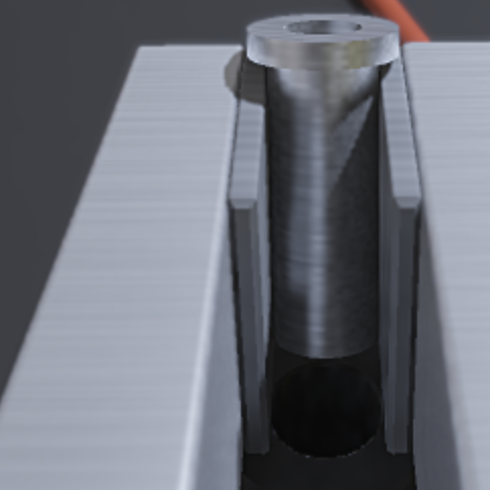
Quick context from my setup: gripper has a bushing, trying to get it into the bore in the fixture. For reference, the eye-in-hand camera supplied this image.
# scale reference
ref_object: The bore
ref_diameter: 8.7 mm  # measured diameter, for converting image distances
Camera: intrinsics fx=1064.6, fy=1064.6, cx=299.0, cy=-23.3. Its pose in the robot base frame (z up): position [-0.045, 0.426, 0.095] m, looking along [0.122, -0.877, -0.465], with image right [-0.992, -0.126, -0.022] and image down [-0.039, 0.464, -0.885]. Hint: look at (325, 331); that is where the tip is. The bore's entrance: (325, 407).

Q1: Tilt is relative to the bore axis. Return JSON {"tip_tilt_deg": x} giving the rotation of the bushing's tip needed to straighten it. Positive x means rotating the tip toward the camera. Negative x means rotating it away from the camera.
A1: {"tip_tilt_deg": -19.7}
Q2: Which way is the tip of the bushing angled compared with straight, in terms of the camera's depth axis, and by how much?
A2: Toward the camera, 19.7°
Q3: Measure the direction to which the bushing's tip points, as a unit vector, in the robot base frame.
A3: [-0.03, 0.34, -0.94]
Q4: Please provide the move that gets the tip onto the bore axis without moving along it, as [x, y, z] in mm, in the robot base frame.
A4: [-0.1, 2.1, 0.0]
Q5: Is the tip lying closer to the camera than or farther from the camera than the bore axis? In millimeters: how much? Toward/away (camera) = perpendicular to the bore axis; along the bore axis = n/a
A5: Farther, 2.1 mm
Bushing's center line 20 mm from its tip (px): (323, 79)
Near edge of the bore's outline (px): (326, 455)
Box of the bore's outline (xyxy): [270, 364, 381, 455]
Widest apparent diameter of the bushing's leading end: 108 px
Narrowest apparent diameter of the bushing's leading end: 51 px
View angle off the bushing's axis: 63.6°
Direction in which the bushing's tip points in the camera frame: [0.01, 0.99, 0.14]
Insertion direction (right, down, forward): [0.02, 0.89, 0.46]
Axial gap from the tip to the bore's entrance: 6.0 mm
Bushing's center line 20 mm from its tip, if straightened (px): (322, 119)
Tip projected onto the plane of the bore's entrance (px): (326, 386)
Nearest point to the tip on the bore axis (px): (324, 352)
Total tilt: 19.7°
